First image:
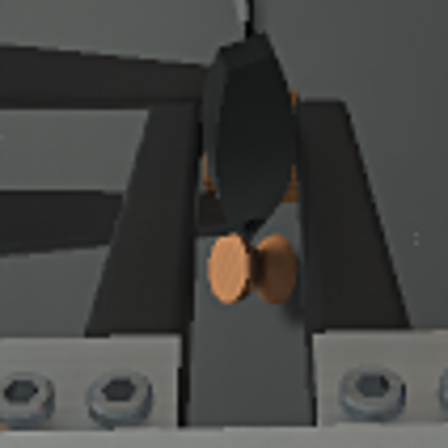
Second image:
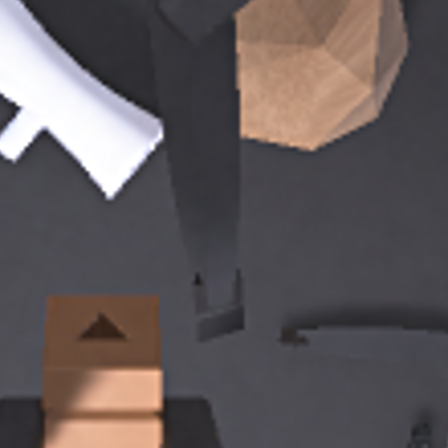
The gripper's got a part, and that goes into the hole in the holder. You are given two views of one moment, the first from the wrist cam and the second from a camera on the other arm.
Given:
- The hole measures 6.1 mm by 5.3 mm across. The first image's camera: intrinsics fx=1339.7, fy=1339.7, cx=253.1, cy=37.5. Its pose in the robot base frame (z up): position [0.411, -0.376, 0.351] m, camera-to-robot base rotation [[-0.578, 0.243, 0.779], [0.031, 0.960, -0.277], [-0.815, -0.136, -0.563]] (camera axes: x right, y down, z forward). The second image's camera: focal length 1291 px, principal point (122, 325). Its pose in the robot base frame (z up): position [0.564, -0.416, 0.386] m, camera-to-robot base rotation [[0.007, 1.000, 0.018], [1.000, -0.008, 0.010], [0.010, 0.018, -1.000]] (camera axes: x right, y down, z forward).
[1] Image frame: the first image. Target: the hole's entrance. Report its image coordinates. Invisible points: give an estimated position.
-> (251, 134)
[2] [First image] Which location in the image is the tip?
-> (250, 223)
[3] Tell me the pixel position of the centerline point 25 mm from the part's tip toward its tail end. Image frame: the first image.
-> (249, 173)
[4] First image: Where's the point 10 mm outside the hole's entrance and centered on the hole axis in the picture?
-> (250, 120)
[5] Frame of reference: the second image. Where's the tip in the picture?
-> (215, 328)
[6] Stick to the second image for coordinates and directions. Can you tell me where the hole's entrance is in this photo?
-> (102, 329)
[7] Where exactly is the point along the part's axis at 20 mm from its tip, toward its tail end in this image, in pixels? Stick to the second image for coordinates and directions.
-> (203, 176)
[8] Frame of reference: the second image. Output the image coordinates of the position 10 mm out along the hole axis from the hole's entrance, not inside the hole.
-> (101, 256)
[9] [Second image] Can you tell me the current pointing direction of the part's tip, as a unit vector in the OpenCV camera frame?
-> [0.11, 0.80, 0.59]
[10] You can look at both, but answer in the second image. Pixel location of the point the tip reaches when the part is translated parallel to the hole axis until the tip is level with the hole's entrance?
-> (215, 331)
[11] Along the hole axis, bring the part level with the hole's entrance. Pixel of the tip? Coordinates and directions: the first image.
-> (250, 223)
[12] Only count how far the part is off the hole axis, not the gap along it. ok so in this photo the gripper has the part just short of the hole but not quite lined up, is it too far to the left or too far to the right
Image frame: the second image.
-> too far to the right
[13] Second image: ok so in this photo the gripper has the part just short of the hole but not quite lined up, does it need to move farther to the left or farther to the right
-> farther to the left
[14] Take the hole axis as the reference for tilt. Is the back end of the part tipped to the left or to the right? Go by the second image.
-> left
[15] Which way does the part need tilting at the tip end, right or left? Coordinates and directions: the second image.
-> Left
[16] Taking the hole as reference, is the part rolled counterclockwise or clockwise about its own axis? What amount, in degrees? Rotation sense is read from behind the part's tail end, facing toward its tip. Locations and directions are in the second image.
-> 20° counterclockwise
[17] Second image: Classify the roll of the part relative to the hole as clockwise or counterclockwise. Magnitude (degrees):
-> 20° counterclockwise
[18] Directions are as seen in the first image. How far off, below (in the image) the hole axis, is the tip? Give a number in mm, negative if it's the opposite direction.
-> 12.9
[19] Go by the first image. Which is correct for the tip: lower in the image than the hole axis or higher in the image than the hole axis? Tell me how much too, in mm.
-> 12.9 mm lower
